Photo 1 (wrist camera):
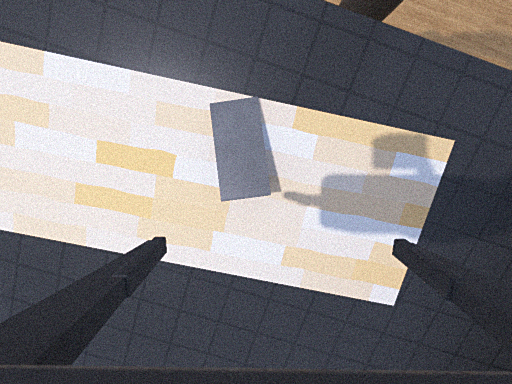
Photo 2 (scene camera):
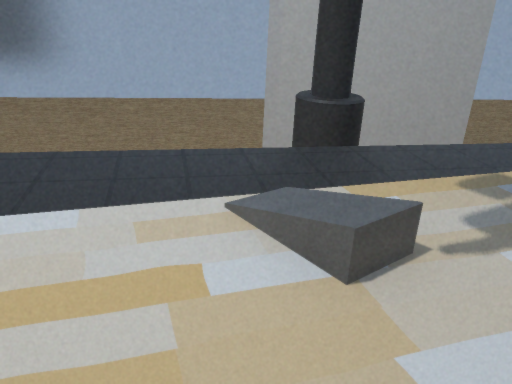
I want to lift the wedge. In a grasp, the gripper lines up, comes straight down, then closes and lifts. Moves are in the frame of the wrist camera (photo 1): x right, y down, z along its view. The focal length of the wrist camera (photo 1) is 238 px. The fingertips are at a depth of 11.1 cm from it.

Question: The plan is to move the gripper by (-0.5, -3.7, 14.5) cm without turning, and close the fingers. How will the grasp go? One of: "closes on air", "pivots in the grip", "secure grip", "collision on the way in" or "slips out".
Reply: secure grip

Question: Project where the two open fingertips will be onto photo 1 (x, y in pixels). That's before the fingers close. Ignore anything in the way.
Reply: (212, 180) and (310, 181)

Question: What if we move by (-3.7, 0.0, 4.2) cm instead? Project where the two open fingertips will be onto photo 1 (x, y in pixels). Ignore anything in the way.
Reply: (133, 230) and (296, 231)
